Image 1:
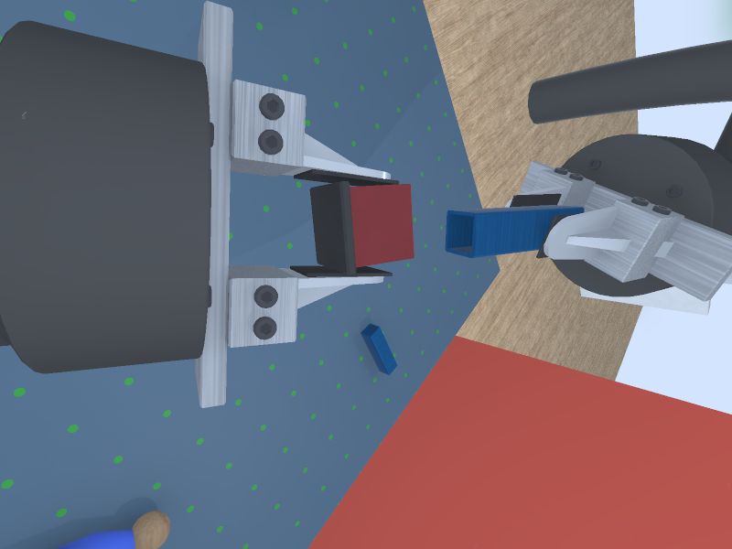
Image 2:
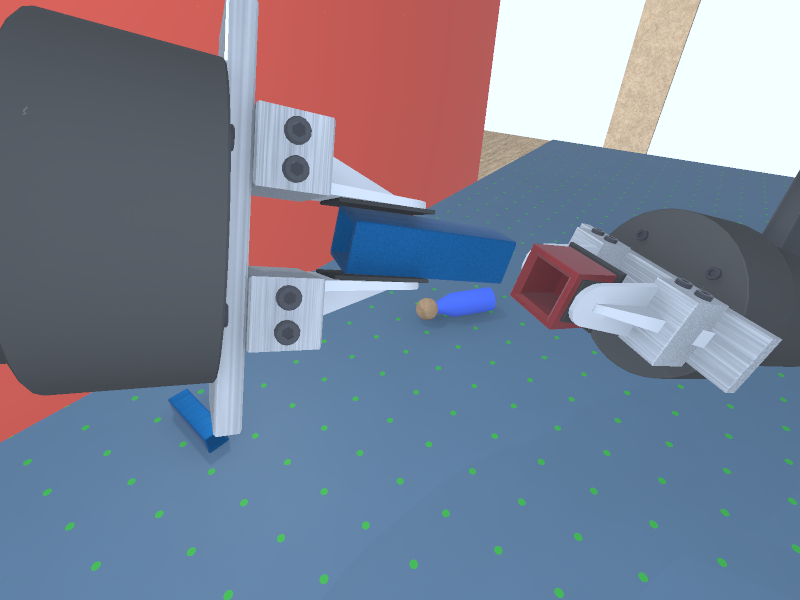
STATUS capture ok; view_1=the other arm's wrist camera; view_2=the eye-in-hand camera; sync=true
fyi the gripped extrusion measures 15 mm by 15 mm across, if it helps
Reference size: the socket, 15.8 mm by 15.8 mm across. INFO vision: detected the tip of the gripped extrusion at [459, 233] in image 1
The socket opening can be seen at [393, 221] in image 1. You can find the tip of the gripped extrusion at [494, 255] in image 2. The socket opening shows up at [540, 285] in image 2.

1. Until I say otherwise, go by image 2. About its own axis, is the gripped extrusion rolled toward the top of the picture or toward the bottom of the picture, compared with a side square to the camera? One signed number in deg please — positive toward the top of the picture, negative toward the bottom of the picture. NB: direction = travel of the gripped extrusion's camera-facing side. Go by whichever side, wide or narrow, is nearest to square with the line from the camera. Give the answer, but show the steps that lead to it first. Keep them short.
Across its tip, its midline runs from [487, 275] to [502, 234]
Square to the camera, that would run from [491, 277] to [497, 232]
So it's rolled about 19° toward the bottom of the picture
Answer: -19

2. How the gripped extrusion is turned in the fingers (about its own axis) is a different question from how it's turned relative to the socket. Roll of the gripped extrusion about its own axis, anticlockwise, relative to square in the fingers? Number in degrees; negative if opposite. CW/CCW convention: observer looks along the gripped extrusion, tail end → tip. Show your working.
Across its tip, its midline runs from [487, 275] to [502, 234]
Square in the fingers, that would run from [491, 277] to [497, 232]
So it's rolled about 19° clockwise
Answer: -19

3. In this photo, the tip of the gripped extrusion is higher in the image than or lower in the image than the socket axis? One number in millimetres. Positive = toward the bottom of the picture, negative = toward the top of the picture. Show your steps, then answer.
Tip at [494, 255], socket at [540, 285]
Gap along the axis ≈ 21.3 mm
Pushed straight in, it lands at [538, 258]
Its miss has a component of 27.3 px toward the top of the picture
Scale that way ≈ 2.77 px/mm
Offset = 27.3 / 2.77 = 9.9 mm
Answer: -9.9

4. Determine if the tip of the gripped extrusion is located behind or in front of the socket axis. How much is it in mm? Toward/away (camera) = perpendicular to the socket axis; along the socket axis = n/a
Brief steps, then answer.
Image 2: tip at [494, 255], socket at [540, 285]
Image 1: tip at [459, 233], socket at [393, 221]
Let g be the gap along the axis, d the offset away from image 2's camera, and s the offset downward in image 2
s ≈ -9.9 mm
In image 2 it looks 14.8 mm out along the axis: 0.66 g + 0.75 d + 0.04 s = 14.8
In image 1 it looks 22.1 mm out along the axis: 0.85 g - 0.28 d - 0.45 s = 22.1
Solving: g = 21.3 mm, d = 1.5 mm
Answer: Behind, 1.5 mm

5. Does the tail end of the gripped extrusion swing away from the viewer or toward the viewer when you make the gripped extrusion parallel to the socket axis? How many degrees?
Toward, 1°

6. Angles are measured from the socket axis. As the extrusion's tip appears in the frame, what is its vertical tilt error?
Tip tilted down

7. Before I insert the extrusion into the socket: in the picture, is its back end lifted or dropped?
Lifted

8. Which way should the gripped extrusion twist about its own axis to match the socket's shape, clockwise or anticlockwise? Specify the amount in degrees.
Clockwise, 5°

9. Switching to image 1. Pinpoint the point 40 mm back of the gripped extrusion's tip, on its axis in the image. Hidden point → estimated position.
[540, 226]

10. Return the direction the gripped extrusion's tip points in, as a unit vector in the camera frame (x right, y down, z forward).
[-0.90, 0.11, -0.43]

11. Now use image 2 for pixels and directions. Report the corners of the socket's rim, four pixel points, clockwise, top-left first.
[535, 255], [566, 277], [545, 316], [517, 292]

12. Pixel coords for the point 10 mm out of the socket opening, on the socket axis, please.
[520, 285]

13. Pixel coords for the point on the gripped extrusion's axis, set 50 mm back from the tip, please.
[356, 239]

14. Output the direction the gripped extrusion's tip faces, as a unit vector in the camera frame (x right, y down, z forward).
[0.88, 0.04, 0.48]

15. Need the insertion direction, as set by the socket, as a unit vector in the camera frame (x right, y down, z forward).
[0.87, 0.00, 0.49]

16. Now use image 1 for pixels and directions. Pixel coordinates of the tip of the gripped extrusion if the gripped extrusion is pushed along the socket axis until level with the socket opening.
[408, 240]
